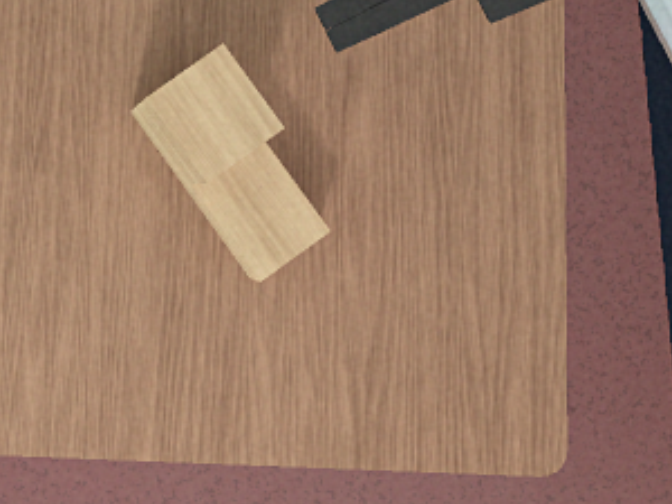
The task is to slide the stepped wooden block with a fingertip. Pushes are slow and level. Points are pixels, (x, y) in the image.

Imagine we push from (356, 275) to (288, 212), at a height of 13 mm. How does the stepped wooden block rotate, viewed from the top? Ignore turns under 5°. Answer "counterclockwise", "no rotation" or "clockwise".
no rotation
